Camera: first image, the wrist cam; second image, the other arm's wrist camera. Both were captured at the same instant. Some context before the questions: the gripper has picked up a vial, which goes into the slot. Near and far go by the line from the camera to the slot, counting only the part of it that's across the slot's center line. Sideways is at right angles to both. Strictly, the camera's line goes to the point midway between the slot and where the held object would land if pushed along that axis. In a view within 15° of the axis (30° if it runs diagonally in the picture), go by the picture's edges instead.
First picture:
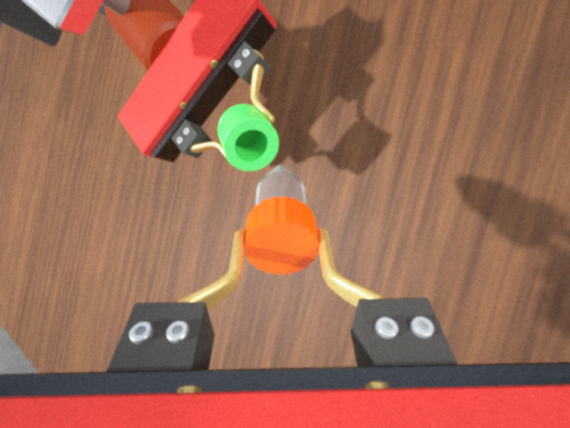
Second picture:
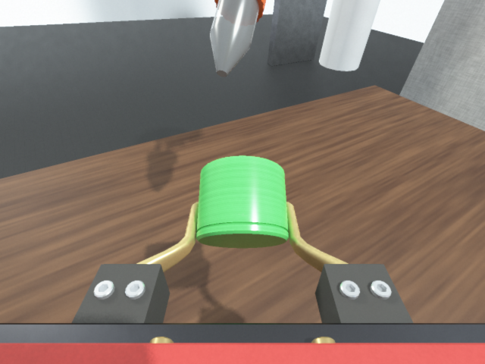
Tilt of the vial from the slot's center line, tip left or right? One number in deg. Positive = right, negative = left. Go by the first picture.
15
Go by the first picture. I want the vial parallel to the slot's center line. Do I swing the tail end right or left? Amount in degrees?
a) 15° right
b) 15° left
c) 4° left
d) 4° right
a
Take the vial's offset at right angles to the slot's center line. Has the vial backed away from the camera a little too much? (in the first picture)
No
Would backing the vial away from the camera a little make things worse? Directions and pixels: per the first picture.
No
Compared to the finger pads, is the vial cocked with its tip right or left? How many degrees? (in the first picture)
0°
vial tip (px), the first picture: (280, 169)
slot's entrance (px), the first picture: (252, 146)
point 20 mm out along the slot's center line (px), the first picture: (260, 161)
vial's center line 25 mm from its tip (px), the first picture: (280, 203)
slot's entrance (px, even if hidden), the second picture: (242, 174)
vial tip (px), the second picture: (221, 73)
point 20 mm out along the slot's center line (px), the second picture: (242, 132)
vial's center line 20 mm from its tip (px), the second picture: (231, 36)
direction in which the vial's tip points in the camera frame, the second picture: [-0.21, 0.96, -0.19]
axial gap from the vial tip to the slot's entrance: 48.4 mm
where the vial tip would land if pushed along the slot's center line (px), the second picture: (218, 169)
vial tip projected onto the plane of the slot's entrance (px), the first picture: (256, 129)
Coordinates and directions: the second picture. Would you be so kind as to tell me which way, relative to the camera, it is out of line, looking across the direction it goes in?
Toward the camera
